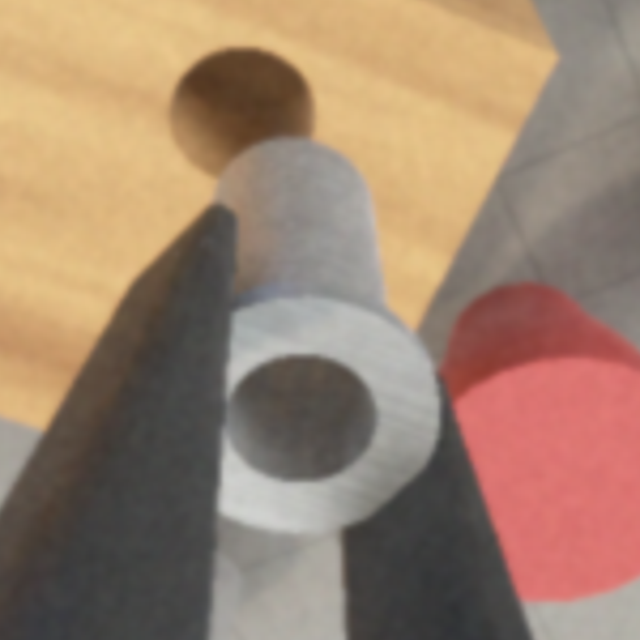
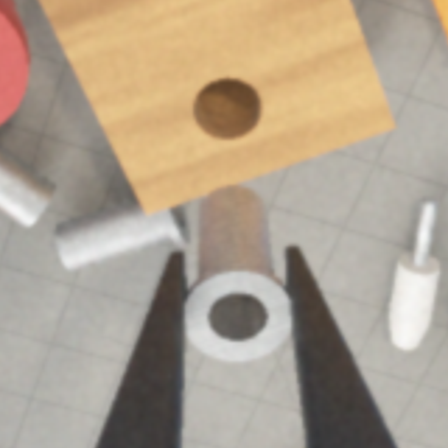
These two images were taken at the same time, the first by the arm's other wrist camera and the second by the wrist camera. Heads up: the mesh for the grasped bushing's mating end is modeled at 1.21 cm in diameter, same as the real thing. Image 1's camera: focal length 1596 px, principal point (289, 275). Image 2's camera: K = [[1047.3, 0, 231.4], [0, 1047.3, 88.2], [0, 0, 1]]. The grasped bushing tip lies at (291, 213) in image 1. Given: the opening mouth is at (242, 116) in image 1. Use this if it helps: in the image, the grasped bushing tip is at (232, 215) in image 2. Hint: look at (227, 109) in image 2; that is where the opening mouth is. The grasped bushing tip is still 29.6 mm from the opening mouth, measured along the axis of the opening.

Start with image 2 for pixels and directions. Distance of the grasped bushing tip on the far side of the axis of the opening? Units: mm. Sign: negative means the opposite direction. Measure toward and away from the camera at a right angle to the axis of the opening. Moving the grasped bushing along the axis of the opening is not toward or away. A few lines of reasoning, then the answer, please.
Image 2: tip at (232, 215), opening at (227, 109)
Image 1: tip at (291, 213), opening at (242, 116)
Let g be the gap along the axis, d the offset away from image 2's camera, and s the offset to the right in image 2
s ≈ -0.1 mm
In image 2 it looks 18.3 mm out along the axis: 0.44 g + 0.9 d = 18.3
In image 1 it looks 7.0 mm out along the axis: 0.37 g - 0.71 d - 0.59 s = 7.0
Solving: g = 29.8 mm, d = 5.8 mm
So: 5.8
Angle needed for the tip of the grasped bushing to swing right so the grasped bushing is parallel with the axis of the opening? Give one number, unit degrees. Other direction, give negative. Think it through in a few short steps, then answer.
Tip at (232, 215)
20 mm back along its center line: (236, 284)
If it were straight, that would be at (236, 284)
The difference has a component of 0.0 px left
At about 6.46 px/mm, that's 0.0 / 6.46 = 0.0 mm
Its back end leans asin(0.0 / 20) = 0° that way
So: 0
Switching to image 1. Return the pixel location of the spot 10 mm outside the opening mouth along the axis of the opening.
(242, 160)
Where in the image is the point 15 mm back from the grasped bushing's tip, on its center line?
(295, 310)
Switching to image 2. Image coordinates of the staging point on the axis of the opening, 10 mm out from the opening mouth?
(229, 132)
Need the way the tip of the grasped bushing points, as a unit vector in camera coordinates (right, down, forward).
[-0.03, -0.42, 0.90]
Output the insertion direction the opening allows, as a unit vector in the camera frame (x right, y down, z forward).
[-0.03, -0.42, 0.90]
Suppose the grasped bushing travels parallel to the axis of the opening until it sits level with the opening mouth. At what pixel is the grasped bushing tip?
(228, 135)
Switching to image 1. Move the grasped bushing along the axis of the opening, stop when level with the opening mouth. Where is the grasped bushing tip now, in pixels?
(285, 72)
